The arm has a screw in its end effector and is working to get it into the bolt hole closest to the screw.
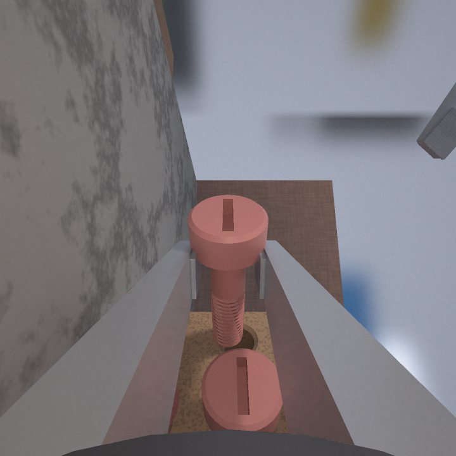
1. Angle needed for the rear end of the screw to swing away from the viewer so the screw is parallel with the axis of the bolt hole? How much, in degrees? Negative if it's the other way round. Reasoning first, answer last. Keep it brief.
Leading end at (227, 334)
50 mm back along its center line: (227, 266)
If it were straight, that would be at (227, 266)
The difference has a component of 0.4 px toward the viewer
At about 1.65 px/mm, that's 0.4 / 1.65 = 0.2 mm
Its rear end leans asin(0.2 / 50) = 0° that way
=> 0

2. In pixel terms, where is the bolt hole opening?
(238, 339)

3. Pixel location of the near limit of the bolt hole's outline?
(238, 355)

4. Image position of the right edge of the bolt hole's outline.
(254, 340)

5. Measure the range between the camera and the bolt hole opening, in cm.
17.6 cm

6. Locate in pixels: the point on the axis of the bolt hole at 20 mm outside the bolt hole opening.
(238, 316)

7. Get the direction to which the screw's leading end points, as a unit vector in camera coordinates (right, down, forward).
[0.00, 0.79, 0.61]

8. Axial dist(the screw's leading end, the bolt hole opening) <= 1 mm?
no

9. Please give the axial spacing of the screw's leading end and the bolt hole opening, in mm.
3.3 mm

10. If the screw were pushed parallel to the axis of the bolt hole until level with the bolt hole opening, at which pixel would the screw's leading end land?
(227, 338)
